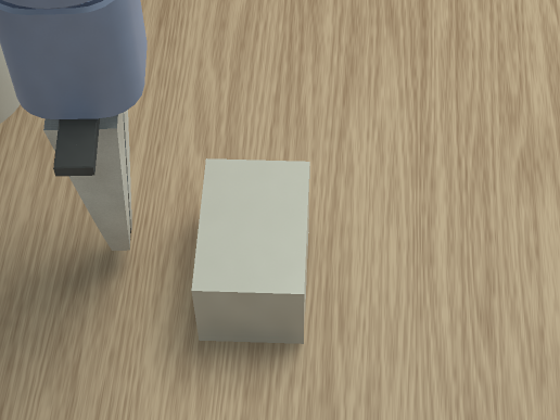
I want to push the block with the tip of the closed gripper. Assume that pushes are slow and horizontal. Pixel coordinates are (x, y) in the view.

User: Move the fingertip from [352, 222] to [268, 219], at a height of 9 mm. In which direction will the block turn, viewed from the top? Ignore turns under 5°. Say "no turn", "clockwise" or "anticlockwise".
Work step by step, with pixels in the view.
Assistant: In the view, it goes mostly left.
The center of mass is at [254, 250]. Projected to the push's height, it's at [255, 266].
The push's line passes above the center of mass.
Pushing left, above the center of mass, turns it counterclockwise.
Answer: anticlockwise
